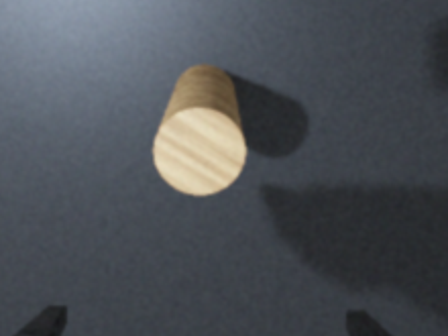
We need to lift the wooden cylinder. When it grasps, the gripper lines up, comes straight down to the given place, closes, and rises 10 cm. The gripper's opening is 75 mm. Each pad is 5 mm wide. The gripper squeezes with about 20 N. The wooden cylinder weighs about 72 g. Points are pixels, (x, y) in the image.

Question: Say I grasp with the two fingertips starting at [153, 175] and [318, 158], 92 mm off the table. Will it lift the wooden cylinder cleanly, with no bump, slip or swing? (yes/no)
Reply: no
